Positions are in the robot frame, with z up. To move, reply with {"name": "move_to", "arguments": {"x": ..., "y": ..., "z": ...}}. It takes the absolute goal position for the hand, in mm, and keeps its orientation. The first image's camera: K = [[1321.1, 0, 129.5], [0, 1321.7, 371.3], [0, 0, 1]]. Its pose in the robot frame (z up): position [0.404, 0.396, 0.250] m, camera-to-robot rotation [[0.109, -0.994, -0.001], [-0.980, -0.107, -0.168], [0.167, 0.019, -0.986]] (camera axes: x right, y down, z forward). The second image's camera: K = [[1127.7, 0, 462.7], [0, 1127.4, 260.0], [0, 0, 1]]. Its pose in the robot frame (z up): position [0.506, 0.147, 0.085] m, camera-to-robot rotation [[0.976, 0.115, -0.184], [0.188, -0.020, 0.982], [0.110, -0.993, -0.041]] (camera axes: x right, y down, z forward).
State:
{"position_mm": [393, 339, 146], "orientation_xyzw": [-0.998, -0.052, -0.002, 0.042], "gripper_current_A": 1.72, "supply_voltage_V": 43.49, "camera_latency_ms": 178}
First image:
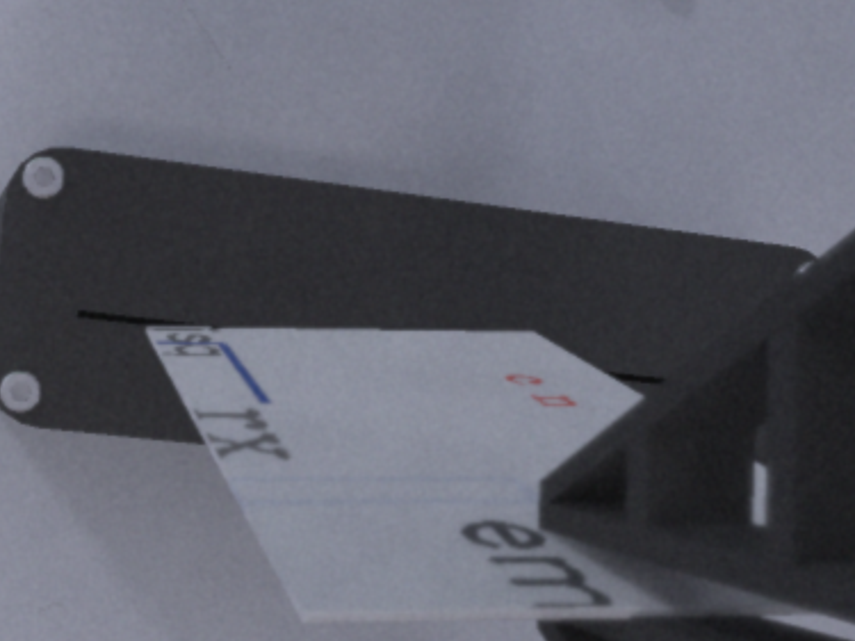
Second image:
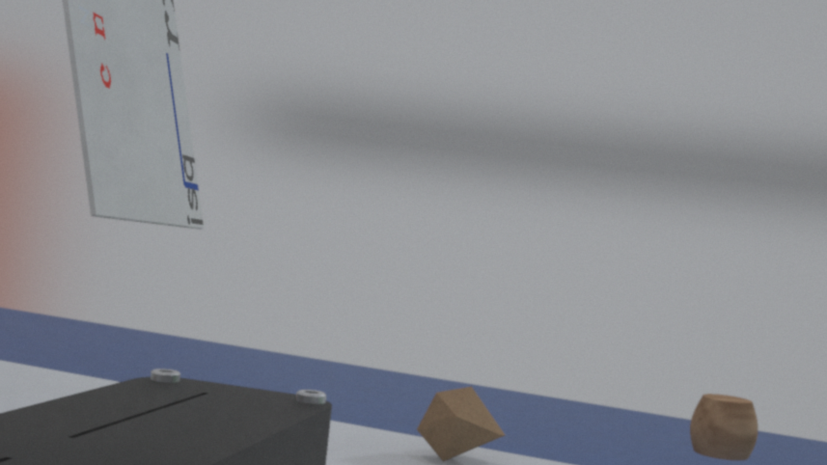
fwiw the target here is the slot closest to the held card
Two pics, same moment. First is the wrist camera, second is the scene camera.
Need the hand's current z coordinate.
146 mm
